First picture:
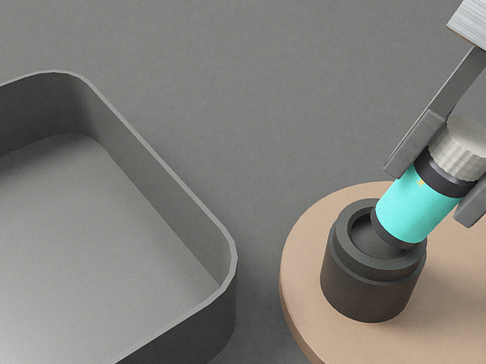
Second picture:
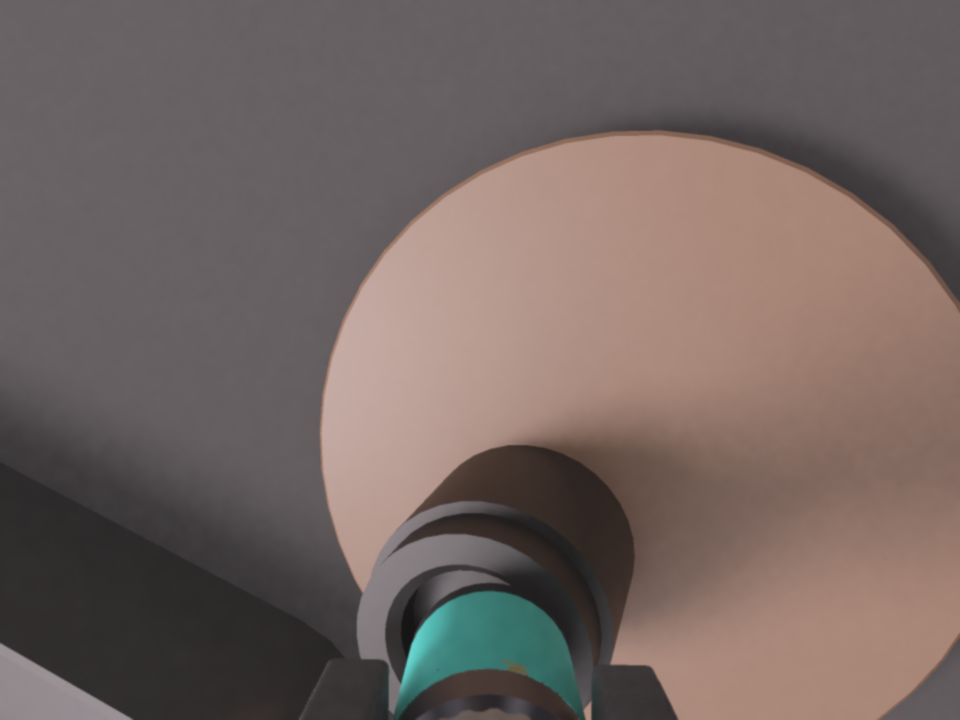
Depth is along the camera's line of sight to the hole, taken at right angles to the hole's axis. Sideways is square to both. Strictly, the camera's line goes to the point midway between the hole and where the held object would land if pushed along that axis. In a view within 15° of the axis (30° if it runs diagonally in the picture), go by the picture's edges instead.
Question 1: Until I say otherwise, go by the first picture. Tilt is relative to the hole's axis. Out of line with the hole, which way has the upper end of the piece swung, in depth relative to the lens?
Away from the lens
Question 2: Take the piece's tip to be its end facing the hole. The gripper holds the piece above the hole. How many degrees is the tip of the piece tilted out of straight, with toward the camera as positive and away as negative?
+8.8°
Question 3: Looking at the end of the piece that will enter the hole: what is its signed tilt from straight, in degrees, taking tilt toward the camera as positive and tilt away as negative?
8.8°
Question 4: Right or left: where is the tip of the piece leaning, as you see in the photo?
left
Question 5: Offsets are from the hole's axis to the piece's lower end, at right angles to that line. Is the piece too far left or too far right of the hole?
right
